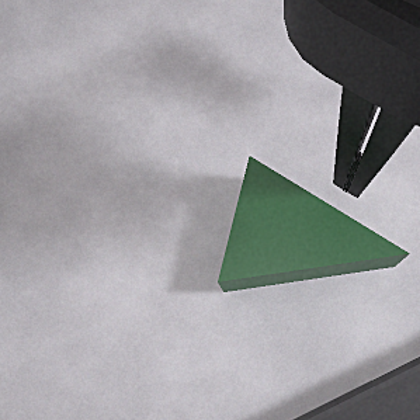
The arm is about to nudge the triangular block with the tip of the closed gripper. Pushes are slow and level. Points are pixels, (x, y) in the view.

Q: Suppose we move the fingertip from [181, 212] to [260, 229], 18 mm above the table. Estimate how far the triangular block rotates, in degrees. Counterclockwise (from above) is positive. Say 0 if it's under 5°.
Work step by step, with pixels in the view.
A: In the view, it goes mostly right.
The center of mass is at [290, 237].
The push's line passes through the center of mass.
Pushing right, through the center of mass, slides it with almost no turn.
Answer: 0
